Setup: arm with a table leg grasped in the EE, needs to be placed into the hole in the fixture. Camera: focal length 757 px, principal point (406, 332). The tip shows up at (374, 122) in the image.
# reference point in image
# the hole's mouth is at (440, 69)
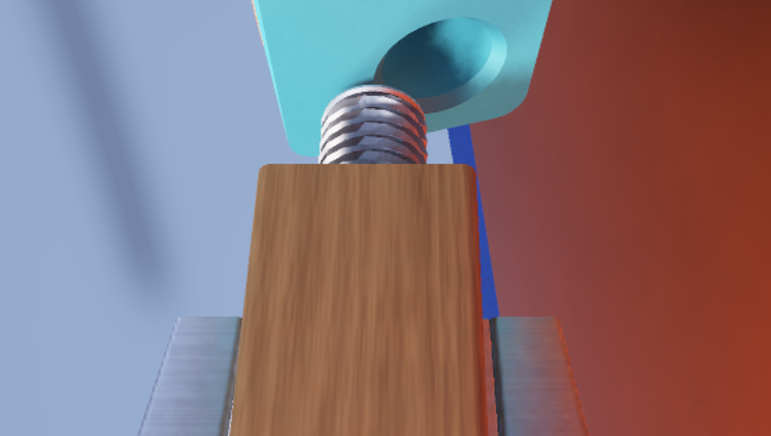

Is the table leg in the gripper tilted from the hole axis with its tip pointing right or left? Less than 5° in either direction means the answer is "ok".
right
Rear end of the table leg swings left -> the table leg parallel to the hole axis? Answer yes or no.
no
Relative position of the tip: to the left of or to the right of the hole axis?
left
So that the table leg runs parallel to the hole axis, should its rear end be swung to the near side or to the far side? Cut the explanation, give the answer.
far side
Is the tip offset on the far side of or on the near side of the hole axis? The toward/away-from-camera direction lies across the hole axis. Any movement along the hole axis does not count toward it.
far side
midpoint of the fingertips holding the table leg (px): (368, 340)
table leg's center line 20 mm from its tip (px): (371, 229)
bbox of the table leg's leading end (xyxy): [325, 84, 422, 155]
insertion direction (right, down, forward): [-0.26, -0.91, 0.33]
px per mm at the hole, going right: 6.9
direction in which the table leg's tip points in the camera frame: [0.00, -0.87, 0.49]
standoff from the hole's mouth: 3.0 mm
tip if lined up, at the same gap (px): (446, 86)
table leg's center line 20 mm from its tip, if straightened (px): (409, 238)
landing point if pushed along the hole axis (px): (369, 106)
